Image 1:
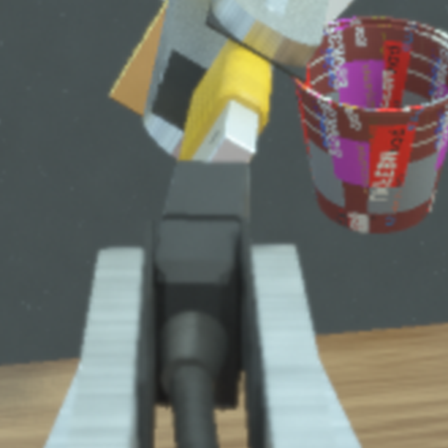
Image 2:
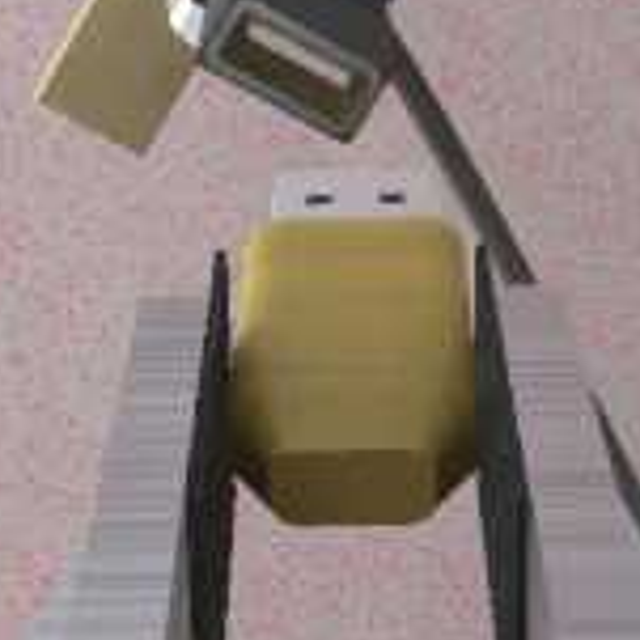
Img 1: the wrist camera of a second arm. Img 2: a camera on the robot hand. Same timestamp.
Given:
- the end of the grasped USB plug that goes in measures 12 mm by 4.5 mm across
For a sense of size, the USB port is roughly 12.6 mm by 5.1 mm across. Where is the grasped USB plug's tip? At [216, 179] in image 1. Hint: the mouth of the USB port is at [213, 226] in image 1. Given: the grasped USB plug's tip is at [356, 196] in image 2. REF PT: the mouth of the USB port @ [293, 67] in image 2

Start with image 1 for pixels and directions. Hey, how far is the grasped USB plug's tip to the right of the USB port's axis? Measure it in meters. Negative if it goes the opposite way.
-0.0006

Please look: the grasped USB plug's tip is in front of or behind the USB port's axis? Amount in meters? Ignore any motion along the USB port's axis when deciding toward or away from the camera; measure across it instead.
0.0054 m behind

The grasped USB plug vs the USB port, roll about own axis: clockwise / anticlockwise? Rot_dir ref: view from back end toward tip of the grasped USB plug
anticlockwise

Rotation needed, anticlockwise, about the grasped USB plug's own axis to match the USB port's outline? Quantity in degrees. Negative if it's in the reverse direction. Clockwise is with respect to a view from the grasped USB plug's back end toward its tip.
-31
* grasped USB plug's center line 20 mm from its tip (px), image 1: [225, 118]
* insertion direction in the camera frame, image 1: [-0.10, 0.23, -0.97]
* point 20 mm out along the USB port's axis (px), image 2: [287, 159]
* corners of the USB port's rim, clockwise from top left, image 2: [244, 7], [372, 77], [342, 125], [215, 56]
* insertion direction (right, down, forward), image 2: [0.00, -0.23, 0.97]
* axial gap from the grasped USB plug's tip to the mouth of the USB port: 0.0239 m
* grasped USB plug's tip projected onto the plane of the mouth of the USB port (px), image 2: [355, 81]
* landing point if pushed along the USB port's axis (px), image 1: [200, 270]
